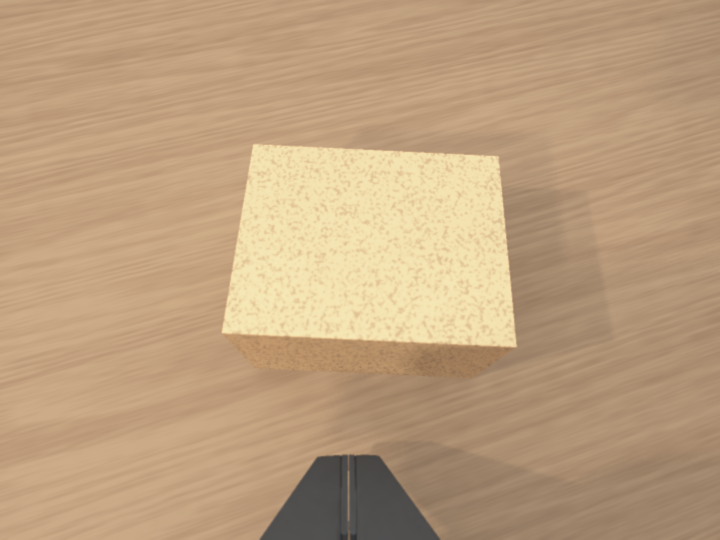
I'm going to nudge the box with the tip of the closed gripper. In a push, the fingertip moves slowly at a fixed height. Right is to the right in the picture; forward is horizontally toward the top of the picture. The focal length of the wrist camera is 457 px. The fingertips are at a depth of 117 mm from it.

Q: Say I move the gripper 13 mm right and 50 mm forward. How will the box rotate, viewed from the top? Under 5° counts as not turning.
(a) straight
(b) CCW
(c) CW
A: b

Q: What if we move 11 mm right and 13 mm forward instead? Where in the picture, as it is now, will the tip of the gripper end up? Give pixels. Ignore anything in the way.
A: (388, 408)
